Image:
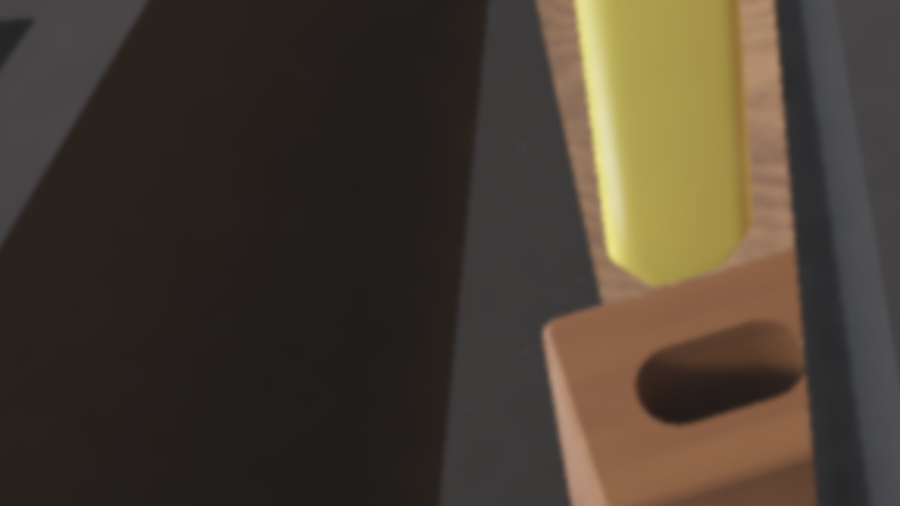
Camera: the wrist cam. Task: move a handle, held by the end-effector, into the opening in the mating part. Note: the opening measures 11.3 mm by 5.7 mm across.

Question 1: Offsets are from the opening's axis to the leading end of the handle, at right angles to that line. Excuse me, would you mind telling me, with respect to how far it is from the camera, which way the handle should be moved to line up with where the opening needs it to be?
Nearer the camera
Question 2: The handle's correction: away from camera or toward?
Toward the camera.
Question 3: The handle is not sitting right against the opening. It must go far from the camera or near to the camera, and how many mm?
Near to the camera, by 3 mm.
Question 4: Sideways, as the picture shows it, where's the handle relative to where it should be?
Too far left
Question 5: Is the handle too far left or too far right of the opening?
left
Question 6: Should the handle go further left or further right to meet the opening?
right
